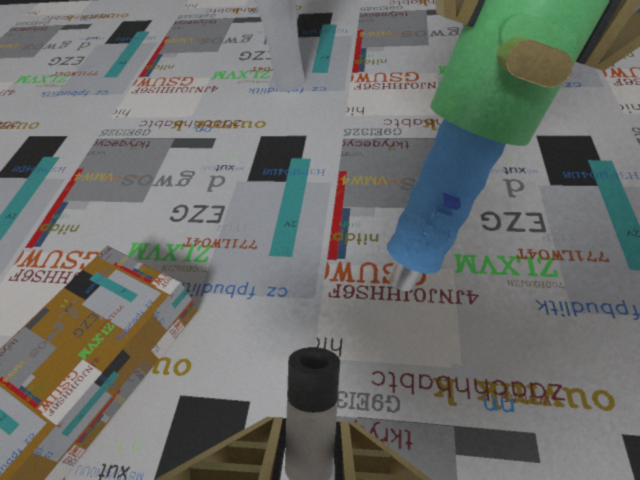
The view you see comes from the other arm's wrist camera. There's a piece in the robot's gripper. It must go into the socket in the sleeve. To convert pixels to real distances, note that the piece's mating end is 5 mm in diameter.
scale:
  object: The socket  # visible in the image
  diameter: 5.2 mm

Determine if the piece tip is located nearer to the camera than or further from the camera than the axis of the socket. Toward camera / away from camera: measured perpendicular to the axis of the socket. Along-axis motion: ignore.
Further
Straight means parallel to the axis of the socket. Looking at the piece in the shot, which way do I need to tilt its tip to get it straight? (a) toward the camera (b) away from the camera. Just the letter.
a
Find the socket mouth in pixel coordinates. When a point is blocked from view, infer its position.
x=314, y=360
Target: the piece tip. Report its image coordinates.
x=400, y=282
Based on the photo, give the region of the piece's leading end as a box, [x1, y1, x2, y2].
[387, 273, 413, 291]
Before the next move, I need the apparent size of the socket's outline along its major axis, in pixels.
30 px
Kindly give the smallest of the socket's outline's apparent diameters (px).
16 px
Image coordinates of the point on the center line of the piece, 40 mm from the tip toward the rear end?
x=511, y=56
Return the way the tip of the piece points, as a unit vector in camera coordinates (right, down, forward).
[-0.28, 0.81, 0.52]
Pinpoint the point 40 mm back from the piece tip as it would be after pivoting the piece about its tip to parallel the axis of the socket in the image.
x=426, y=43
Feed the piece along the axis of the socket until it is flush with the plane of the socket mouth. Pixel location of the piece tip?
x=394, y=342
